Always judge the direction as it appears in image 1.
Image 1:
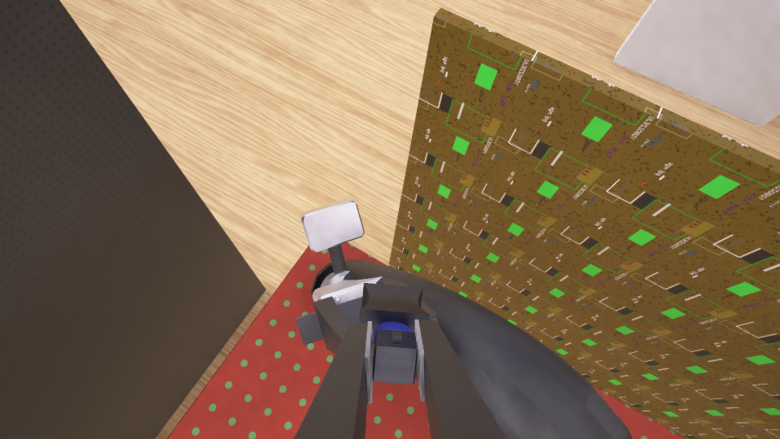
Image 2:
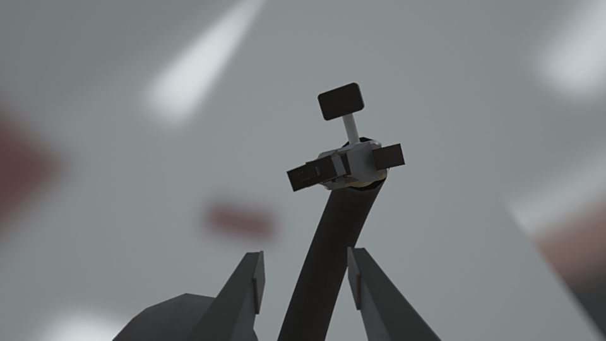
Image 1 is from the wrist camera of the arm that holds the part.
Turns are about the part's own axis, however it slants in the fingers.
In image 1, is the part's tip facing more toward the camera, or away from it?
away
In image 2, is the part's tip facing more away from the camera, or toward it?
toward
